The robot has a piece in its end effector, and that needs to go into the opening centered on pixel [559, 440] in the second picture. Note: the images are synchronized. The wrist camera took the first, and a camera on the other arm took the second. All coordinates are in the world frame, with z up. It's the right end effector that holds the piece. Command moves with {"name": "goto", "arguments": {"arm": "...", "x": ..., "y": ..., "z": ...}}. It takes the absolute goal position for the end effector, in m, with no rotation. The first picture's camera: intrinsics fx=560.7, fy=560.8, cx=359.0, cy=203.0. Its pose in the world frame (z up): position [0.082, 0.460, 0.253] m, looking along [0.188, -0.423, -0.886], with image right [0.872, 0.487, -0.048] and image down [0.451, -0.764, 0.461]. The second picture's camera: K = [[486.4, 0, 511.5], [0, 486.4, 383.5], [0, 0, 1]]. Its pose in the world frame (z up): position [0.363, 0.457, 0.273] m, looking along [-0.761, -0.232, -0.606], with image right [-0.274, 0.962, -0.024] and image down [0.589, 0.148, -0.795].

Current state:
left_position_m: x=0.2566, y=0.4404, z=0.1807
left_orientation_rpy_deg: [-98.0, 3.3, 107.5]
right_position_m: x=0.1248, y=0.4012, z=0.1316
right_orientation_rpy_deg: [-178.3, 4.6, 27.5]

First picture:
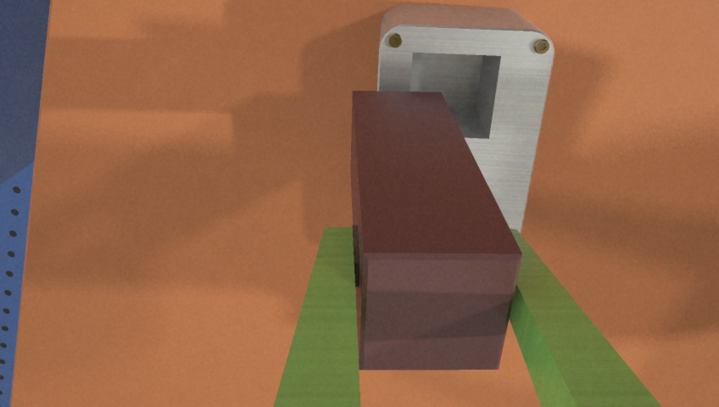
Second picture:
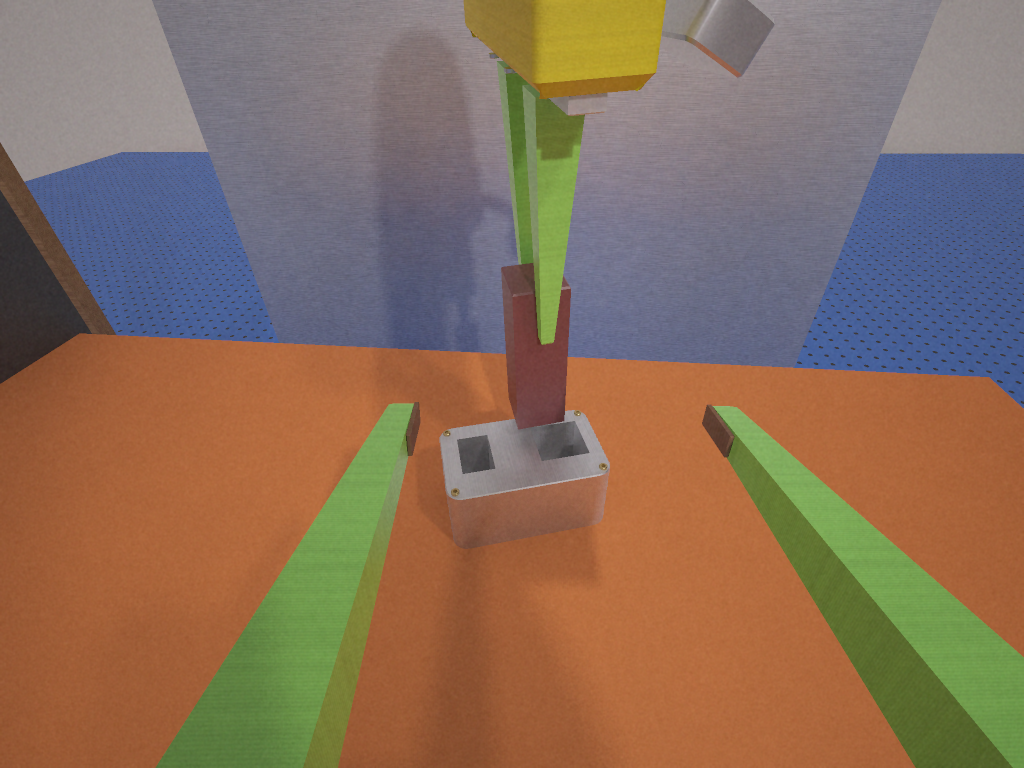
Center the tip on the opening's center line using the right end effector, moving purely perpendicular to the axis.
{"name": "goto", "arguments": {"arm": "right", "x": 0.1384, "y": 0.4204, "z": 0.1316}}
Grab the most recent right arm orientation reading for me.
[-178.3, 4.6, 27.5]
